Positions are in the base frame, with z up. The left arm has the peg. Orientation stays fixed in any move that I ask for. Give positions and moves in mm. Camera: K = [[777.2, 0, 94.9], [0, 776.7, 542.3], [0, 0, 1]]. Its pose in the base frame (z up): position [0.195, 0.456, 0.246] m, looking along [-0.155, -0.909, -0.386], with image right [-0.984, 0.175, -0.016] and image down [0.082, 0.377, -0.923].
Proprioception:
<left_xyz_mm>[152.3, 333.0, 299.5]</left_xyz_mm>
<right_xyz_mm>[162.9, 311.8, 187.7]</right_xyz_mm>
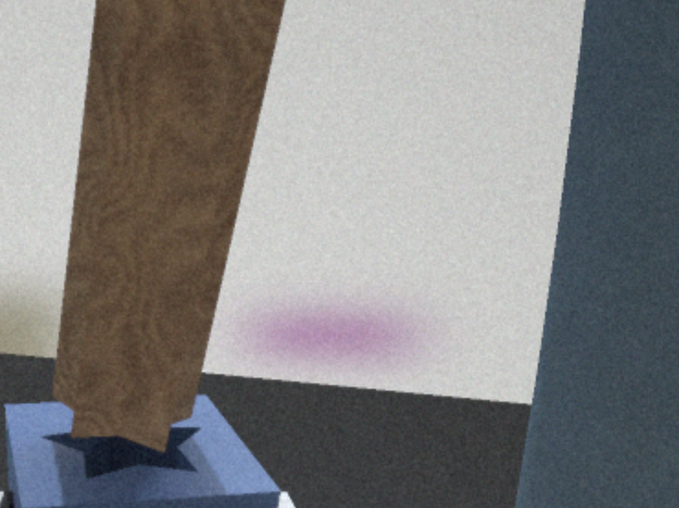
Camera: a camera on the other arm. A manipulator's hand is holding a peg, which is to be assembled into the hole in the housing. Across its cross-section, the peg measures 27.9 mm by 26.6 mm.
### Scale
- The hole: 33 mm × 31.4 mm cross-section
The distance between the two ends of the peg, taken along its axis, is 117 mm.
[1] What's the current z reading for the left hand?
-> 299.5 mm
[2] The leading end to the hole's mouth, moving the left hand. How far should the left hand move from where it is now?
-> [-0.8, 2.6, -4.6]
